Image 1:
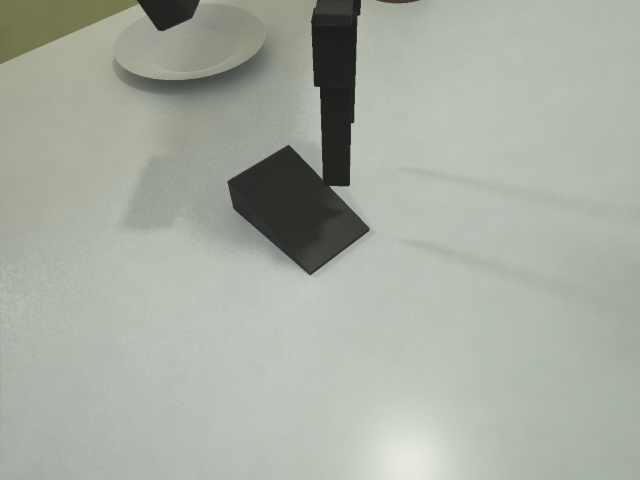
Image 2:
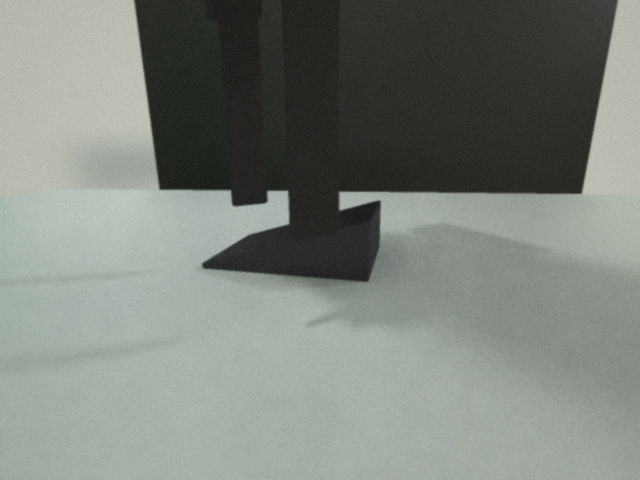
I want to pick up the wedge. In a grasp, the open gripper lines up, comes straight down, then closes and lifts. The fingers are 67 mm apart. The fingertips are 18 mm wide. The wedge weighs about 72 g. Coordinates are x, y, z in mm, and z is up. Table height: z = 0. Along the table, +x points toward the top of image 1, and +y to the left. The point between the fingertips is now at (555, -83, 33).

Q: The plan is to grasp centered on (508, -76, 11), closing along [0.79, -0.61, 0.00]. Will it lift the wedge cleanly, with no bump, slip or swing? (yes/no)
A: no
